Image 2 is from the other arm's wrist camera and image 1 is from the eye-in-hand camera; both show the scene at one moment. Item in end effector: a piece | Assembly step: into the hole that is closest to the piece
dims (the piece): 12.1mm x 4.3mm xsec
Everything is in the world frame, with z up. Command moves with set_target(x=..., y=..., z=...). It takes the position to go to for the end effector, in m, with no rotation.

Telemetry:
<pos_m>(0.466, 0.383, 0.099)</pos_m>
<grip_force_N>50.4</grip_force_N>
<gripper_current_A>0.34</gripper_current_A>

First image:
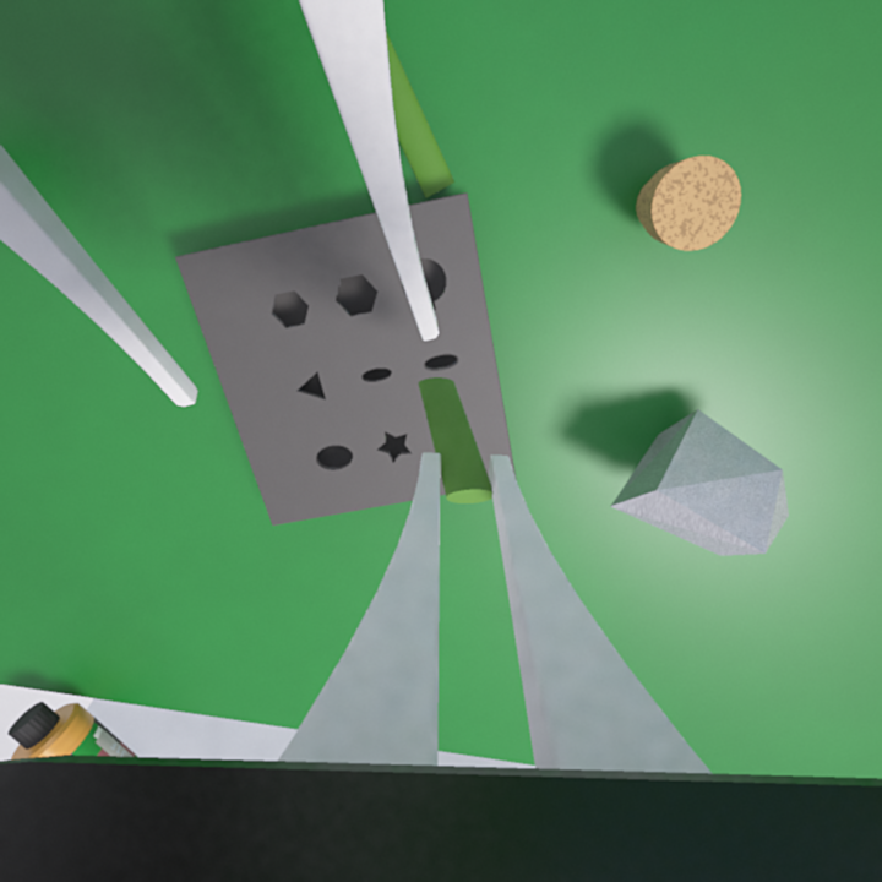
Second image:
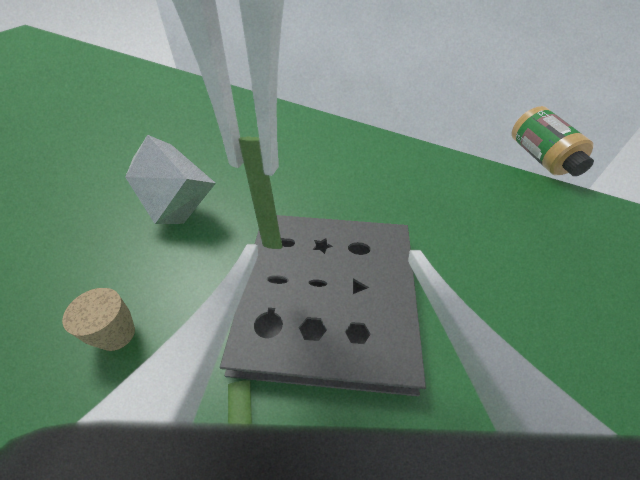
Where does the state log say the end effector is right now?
(0.466, 0.383, 0.099)

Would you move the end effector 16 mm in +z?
set_target(x=0.466, y=0.383, z=0.115)

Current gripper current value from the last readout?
0.34 A

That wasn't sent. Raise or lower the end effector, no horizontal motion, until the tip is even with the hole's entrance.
set_target(x=0.466, y=0.383, z=0.061)
